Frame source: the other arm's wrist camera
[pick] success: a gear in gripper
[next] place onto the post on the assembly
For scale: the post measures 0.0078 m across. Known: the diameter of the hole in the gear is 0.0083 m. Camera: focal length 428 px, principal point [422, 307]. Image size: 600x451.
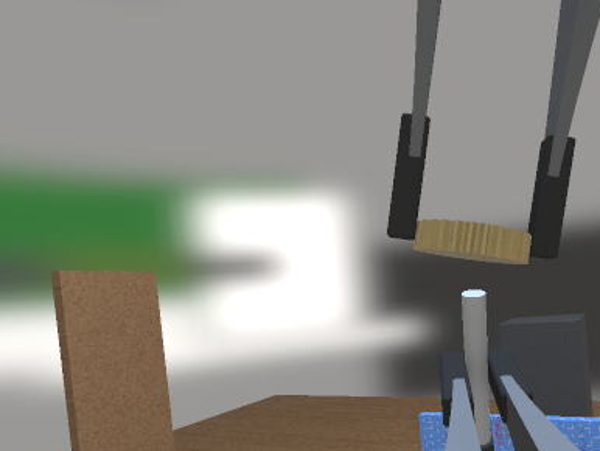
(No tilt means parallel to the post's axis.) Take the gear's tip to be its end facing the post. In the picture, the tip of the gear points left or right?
left

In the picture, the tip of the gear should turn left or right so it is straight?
right

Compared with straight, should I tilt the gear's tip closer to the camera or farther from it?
Farther from the camera.
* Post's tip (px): [473, 293]
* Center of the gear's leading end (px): [469, 256]
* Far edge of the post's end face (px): [473, 289]
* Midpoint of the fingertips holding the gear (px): [470, 247]
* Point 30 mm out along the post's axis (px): [469, 198]
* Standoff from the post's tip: 11 mm
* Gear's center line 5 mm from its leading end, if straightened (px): [469, 241]
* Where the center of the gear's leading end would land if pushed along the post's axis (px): [471, 290]
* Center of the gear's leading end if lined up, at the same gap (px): [471, 259]
